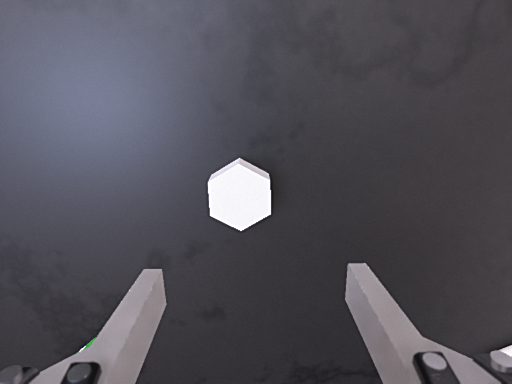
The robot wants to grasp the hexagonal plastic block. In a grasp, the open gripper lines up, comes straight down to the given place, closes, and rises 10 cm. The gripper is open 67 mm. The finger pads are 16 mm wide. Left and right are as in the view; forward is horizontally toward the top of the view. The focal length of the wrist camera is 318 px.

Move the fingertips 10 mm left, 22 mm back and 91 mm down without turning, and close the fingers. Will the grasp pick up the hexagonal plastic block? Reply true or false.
false

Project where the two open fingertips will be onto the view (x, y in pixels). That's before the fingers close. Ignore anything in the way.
[187, 234] and [288, 231]

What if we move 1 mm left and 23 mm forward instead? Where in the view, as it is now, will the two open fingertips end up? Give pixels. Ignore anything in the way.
[156, 230] and [350, 225]

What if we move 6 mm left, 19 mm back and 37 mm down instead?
[174, 276] and [309, 273]
